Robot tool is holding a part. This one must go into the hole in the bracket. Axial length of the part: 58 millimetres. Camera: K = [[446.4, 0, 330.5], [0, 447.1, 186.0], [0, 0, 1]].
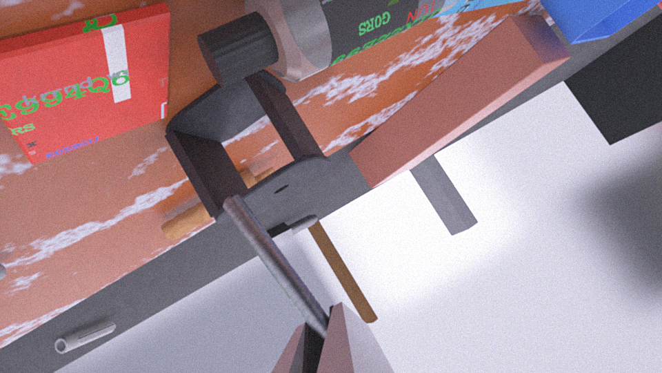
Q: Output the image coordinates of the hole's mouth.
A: [281, 189]

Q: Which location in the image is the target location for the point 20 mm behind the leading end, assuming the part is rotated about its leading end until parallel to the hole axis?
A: [273, 274]

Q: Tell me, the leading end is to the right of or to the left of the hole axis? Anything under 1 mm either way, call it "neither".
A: left

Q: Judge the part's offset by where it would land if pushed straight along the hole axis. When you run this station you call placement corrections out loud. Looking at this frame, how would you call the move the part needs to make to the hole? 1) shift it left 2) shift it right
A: 2

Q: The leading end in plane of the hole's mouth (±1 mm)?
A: yes

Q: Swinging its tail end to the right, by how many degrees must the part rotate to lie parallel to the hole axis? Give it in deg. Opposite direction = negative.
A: -6.0

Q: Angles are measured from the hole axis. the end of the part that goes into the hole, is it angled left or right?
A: left

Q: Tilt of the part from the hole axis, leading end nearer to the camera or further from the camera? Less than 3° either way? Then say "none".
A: further

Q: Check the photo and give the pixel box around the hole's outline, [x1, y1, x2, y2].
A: [273, 184, 289, 193]

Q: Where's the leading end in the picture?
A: [229, 198]

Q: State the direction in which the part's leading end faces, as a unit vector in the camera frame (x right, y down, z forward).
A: [-0.61, -0.77, 0.20]

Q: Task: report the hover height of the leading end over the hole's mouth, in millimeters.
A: 0.7

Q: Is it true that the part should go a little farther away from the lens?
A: Yes

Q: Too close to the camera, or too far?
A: Too close.

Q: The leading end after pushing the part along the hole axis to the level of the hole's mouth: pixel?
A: [228, 196]

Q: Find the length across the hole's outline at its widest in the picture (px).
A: 17

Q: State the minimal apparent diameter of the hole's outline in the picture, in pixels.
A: 3

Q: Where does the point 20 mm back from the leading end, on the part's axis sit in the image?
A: [280, 268]
